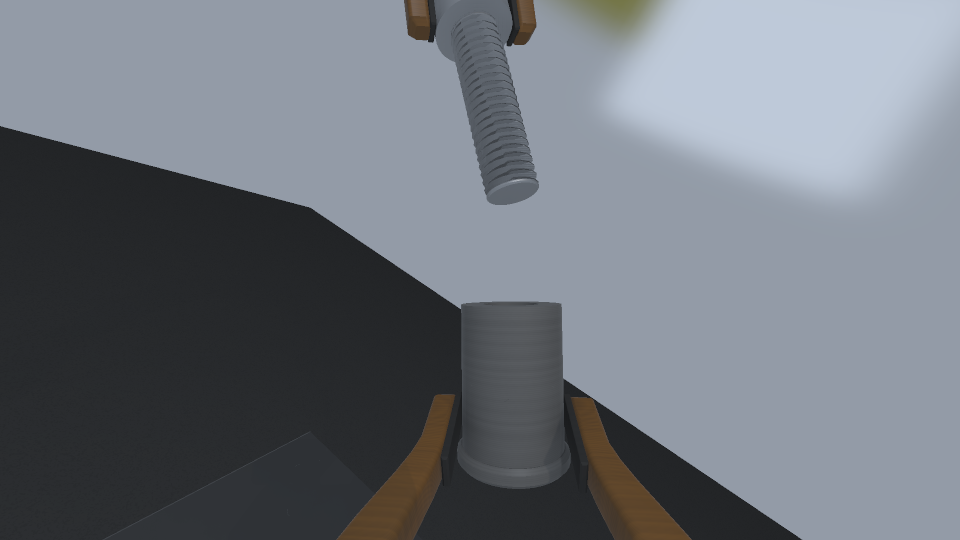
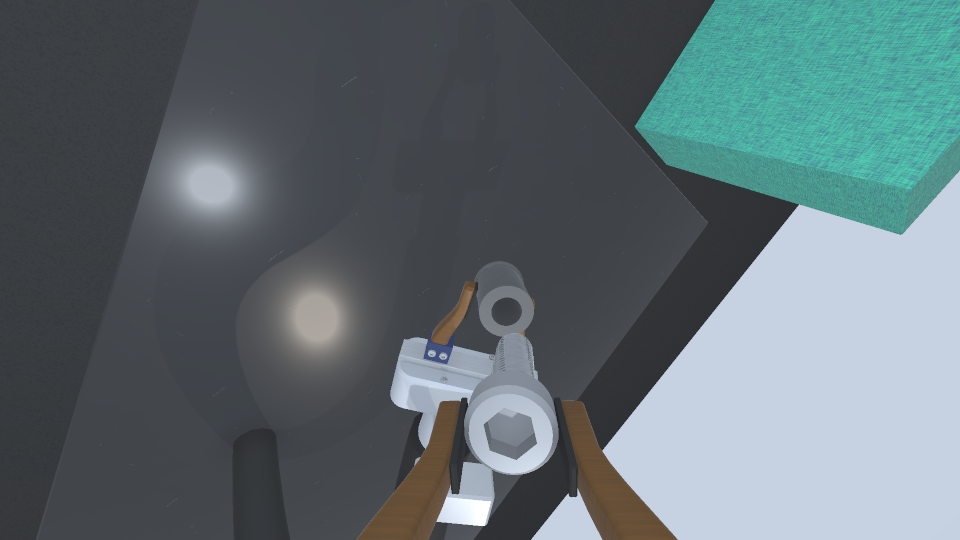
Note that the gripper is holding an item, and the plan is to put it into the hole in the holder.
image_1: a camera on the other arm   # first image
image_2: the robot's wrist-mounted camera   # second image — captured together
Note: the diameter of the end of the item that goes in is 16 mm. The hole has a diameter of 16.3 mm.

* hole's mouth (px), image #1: [510, 303]
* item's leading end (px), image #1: [513, 194]
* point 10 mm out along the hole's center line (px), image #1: [510, 270]
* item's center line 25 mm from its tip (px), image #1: [494, 118]
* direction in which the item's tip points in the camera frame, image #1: [0.20, 0.96, -0.19]
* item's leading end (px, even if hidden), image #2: [514, 349]
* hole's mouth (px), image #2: [506, 311]
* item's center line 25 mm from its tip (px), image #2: [513, 370]
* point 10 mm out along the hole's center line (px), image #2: [508, 319]
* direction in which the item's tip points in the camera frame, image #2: [0.13, -0.10, 0.99]
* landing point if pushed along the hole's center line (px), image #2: [506, 319]
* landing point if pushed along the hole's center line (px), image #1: [514, 304]
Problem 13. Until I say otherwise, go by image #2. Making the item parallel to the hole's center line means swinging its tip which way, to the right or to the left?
left
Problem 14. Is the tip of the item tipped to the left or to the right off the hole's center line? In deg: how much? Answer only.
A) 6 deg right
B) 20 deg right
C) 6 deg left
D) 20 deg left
A
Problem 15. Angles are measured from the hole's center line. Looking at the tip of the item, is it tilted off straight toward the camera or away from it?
Away
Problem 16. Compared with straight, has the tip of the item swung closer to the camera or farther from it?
farther
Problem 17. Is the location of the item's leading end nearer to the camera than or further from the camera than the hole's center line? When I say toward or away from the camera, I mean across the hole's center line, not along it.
further
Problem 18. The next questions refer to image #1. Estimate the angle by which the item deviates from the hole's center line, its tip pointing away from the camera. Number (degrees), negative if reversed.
-8
